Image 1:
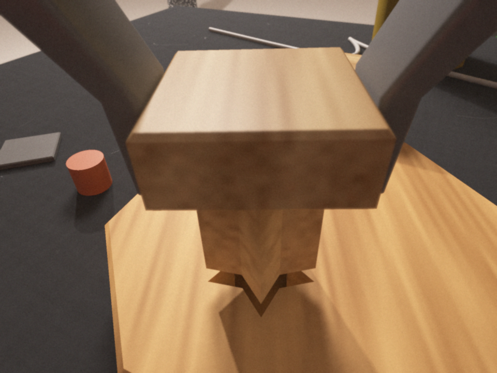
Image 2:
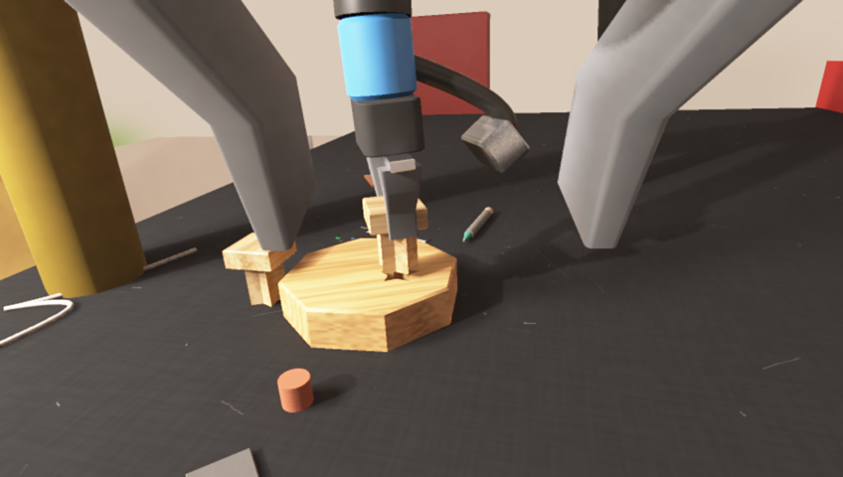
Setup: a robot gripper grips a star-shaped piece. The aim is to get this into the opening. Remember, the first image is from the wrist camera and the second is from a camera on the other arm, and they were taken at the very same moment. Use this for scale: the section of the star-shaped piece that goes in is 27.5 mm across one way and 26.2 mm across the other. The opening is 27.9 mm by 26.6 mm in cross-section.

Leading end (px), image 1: (260, 254)
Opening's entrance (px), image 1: (260, 267)
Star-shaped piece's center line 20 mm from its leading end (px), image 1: (259, 196)
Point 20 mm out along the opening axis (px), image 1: (260, 213)
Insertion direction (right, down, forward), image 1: [0.03, 0.78, 0.63]
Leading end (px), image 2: (398, 266)
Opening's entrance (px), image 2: (398, 273)
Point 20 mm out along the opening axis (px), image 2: (396, 247)
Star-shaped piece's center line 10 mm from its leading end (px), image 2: (397, 253)
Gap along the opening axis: 5.4 mm
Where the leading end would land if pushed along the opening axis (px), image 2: (398, 273)
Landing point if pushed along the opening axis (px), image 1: (260, 267)
